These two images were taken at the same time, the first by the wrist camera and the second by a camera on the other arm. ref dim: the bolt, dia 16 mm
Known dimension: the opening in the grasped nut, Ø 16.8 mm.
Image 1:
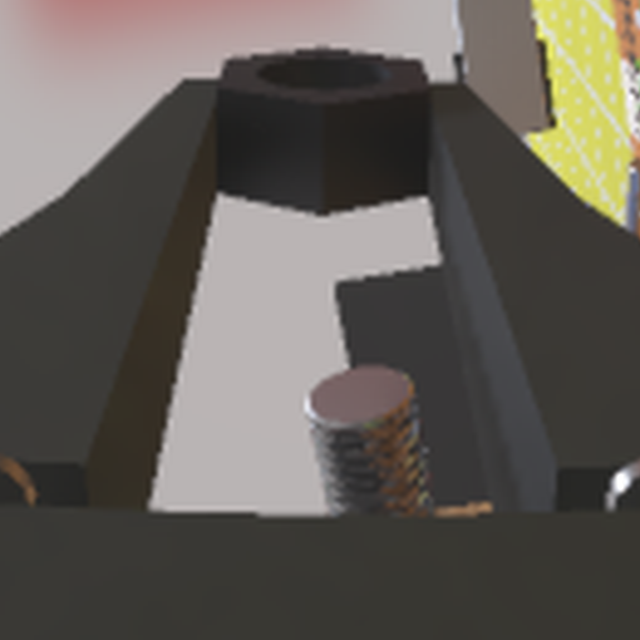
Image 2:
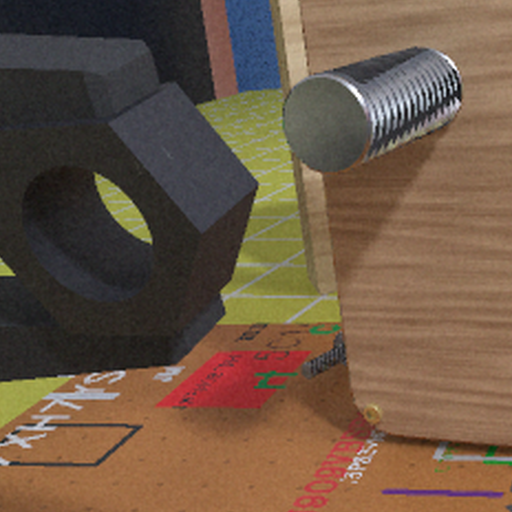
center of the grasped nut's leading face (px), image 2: [153, 186]
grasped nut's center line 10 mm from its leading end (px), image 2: [105, 221]
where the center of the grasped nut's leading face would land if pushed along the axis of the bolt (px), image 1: [367, 408]
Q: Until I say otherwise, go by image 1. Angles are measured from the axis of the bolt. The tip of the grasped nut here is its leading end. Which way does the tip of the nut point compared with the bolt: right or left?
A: Left
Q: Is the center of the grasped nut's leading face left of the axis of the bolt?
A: no
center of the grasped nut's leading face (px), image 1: [322, 177]
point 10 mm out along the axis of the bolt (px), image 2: [290, 137]
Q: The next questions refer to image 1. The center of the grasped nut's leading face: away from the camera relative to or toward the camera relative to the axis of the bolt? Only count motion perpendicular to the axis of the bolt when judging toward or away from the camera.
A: toward
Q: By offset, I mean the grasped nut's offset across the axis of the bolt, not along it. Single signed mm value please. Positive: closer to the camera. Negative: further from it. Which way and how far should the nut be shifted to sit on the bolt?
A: -4.4
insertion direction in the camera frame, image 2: [0.38, -0.26, 0.89]
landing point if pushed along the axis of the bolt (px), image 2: [300, 133]
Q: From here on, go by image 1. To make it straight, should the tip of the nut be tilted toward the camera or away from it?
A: The tip should be tilted 3° away from the camera.
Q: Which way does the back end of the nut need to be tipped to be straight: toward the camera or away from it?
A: The back end needs to be tipped toward the camera.
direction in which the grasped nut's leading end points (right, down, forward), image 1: [-0.01, 0.97, 0.26]
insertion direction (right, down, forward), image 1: [0.17, 0.93, 0.31]
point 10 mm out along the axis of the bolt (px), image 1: [346, 333]
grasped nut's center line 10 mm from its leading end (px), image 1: [323, 101]
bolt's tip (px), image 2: [324, 125]
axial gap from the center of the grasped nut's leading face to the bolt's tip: 35.1 mm
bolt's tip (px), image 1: [358, 393]
